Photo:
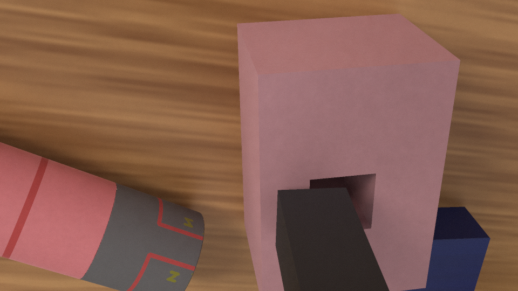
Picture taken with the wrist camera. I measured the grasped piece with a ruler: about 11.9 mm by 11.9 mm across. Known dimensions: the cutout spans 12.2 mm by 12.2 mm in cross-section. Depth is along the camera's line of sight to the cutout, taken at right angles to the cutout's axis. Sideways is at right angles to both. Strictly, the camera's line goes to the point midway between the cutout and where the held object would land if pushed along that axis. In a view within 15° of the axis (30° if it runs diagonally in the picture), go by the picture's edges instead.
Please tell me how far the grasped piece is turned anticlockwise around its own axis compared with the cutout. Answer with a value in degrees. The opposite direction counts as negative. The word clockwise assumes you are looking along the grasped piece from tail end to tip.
-2
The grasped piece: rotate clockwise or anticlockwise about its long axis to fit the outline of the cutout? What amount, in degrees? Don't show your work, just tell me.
anticlockwise, 2 degrees
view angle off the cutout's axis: 38 degrees
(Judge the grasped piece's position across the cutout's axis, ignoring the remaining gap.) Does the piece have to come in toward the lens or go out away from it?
out
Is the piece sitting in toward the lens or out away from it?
in
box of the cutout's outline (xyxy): [308, 173, 376, 235]
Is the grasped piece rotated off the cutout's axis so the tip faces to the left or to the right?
right
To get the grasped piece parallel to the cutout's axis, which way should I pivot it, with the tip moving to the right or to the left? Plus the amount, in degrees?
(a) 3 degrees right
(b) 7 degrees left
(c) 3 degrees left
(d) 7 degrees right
c
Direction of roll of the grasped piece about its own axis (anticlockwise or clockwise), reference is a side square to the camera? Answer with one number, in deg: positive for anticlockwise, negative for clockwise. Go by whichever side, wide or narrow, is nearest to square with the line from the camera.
-17
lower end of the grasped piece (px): x=310, y=217
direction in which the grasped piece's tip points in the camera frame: [-0.09, -0.47, 0.88]
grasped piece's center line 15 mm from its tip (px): x=326, y=273
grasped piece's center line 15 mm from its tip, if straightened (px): x=331, y=273
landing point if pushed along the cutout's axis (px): x=305, y=206
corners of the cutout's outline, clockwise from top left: x=309, y=179, x=376, y=173, x=371, y=228, x=308, y=235
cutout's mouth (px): x=341, y=204
